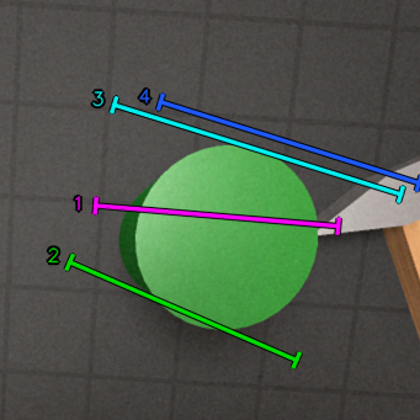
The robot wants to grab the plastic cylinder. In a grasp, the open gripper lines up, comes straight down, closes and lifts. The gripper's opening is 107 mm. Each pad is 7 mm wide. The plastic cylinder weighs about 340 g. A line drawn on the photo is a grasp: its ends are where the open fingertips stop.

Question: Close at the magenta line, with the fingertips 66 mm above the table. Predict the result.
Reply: It's held firmly, and lifts cleanly.
